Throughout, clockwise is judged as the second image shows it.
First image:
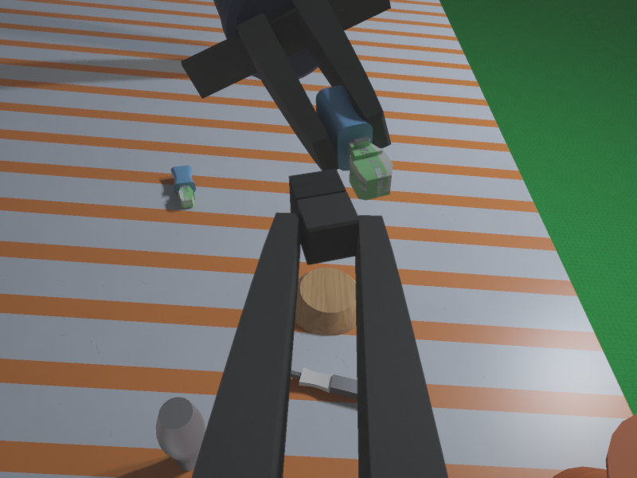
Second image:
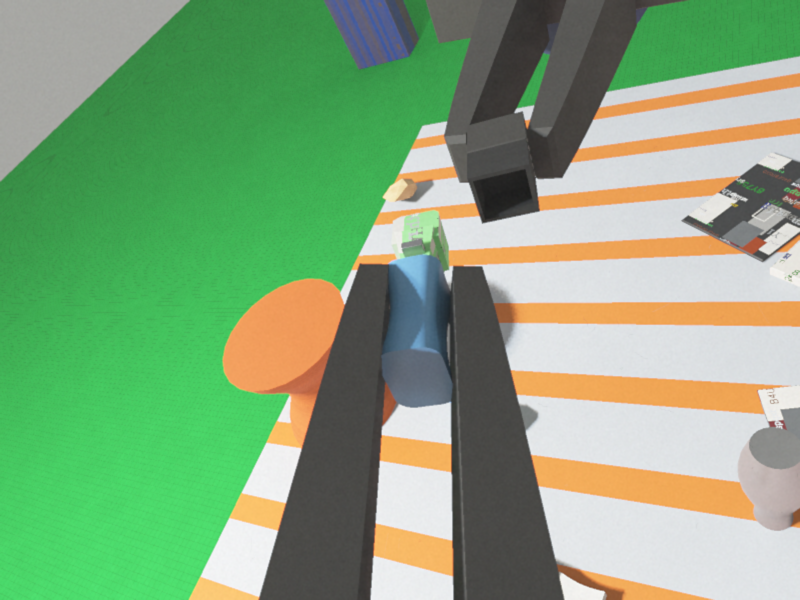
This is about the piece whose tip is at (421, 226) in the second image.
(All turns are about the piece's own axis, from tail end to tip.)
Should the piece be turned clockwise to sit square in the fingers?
Yes
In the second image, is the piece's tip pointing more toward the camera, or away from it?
Away
